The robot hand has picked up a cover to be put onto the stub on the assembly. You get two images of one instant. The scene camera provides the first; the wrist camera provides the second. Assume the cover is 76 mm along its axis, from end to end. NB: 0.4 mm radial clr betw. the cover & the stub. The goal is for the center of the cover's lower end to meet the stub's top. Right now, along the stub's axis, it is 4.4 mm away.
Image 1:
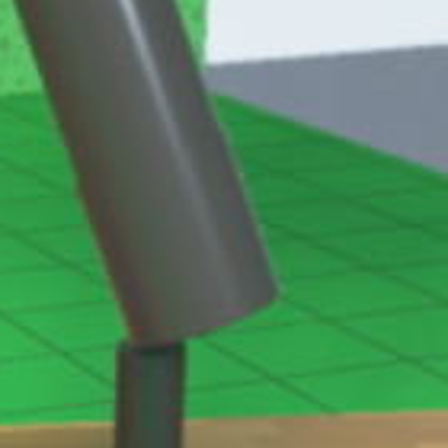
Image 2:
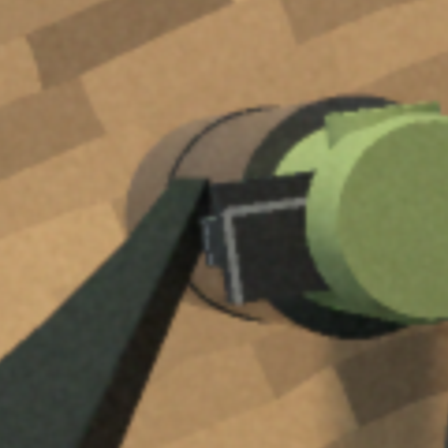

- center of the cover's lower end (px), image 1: [206, 318]
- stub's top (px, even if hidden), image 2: [296, 213]
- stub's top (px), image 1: [152, 345]
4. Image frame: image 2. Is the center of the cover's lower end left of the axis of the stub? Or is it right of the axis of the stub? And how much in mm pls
left, 7.1 mm
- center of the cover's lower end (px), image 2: [223, 213]
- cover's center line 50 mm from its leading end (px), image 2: [340, 216]
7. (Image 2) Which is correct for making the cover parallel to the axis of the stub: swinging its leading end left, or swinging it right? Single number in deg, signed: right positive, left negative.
21.9
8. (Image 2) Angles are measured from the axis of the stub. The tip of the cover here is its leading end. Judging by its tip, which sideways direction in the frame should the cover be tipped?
Right
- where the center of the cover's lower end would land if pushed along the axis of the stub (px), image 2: [231, 213]
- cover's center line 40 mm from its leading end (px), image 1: [105, 32]
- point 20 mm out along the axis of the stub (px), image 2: [265, 211]
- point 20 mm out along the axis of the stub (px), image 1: [157, 200]
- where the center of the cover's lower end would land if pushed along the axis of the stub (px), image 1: [204, 350]
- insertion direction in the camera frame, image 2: [0.00, 0.04, 1.00]
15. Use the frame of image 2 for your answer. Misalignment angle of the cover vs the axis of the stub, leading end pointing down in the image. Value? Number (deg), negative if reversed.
-1.0
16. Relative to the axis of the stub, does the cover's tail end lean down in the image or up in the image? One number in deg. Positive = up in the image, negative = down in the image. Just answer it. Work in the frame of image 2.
-1.0
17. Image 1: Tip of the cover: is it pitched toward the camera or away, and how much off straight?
Toward, 5.4°
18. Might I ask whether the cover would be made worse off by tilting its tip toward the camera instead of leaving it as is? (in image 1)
Yes
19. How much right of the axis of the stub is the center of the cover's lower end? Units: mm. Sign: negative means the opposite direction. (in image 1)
7.0
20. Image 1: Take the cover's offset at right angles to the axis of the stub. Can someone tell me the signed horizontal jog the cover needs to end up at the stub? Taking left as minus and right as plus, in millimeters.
-7.0 mm
